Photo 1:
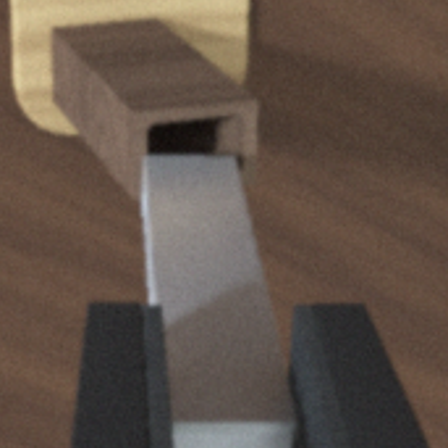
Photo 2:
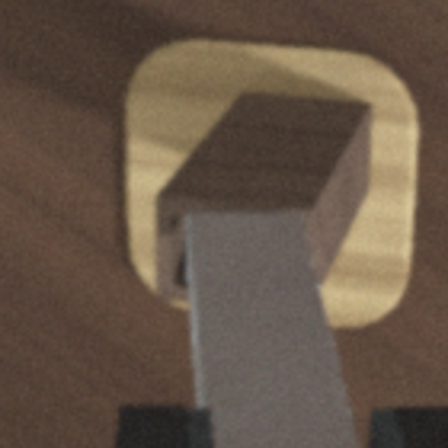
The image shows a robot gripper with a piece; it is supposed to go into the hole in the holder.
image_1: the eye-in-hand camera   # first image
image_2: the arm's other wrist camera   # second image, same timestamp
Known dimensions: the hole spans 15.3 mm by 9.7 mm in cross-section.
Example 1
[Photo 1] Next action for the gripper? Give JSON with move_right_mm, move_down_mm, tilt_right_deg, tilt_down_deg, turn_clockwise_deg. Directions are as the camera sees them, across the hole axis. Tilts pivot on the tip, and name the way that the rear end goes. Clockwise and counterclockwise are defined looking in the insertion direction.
{"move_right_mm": 2.1, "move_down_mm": -3.3, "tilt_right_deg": 17, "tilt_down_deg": 0, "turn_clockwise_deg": -1}

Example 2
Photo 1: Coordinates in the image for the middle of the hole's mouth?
(195, 149)

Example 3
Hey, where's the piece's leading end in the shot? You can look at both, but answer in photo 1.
(188, 178)

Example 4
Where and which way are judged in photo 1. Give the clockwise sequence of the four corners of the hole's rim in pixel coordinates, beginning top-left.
(146, 124), (245, 113), (243, 174), (146, 185)

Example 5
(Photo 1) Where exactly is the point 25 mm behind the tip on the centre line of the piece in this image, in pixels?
(199, 251)

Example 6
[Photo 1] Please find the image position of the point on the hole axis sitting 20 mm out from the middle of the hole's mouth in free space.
(247, 200)

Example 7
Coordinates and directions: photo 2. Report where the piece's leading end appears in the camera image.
(243, 240)

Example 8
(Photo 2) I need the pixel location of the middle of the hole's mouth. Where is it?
(231, 255)

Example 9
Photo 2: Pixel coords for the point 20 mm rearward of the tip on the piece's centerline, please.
(254, 308)

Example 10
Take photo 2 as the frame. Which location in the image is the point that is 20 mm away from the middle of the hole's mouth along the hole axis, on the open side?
(189, 320)

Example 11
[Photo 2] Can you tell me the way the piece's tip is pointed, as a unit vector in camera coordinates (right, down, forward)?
[0.00, -0.50, 0.87]

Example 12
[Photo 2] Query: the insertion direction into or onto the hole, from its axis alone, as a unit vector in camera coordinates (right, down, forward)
[0.29, -0.48, 0.83]

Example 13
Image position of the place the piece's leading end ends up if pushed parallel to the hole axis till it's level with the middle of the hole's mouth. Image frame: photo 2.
(248, 232)

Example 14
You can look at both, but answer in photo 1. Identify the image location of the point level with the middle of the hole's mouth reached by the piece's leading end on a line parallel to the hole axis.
(182, 172)
